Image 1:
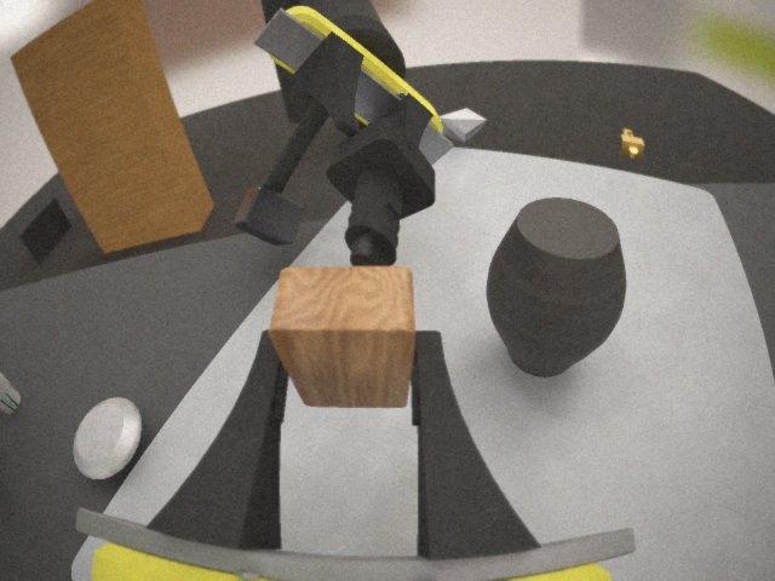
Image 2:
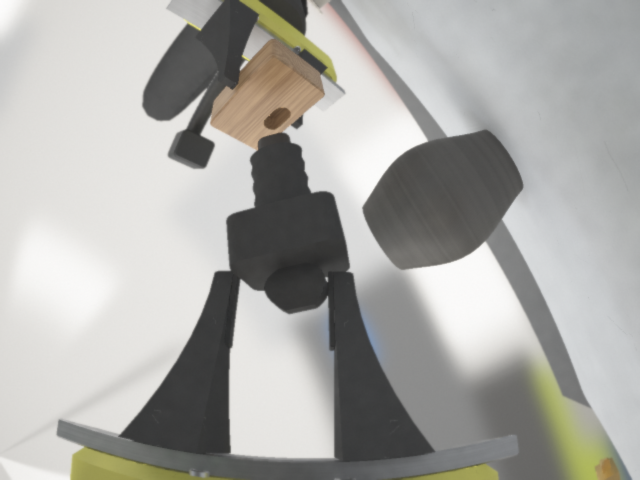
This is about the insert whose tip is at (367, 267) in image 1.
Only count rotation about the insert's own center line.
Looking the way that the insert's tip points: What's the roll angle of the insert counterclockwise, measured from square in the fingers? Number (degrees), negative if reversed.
9.2
